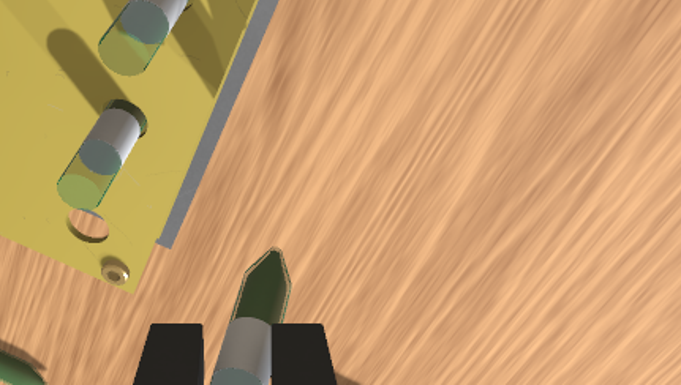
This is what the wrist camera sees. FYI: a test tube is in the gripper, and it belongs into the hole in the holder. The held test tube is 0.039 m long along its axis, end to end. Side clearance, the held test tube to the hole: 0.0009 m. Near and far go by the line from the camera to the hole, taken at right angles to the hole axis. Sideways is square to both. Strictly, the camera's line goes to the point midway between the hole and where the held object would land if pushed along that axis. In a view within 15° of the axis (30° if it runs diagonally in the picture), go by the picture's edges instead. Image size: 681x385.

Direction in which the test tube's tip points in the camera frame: [0.21, -0.46, 0.86]

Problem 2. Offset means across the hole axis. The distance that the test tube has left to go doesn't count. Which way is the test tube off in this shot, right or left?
It's off to the right.

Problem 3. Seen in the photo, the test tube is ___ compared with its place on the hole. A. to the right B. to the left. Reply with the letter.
A
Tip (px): [276, 251]
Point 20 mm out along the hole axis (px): [46, 296]

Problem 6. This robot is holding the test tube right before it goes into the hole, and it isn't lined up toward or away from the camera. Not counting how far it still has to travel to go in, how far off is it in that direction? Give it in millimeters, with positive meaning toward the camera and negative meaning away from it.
+35.2 mm

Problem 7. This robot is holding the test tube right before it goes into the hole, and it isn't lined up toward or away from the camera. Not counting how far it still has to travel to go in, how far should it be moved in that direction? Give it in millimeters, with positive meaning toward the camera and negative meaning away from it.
-35.2 mm

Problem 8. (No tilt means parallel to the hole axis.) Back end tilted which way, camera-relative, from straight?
Toward the camera.

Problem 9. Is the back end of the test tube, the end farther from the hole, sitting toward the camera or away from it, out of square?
Toward the camera
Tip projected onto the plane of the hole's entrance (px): [294, 187]
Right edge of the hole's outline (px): [108, 235]
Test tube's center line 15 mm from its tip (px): [258, 315]
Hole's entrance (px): [87, 226]
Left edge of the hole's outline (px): [66, 216]
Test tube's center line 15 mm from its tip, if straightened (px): [256, 317]
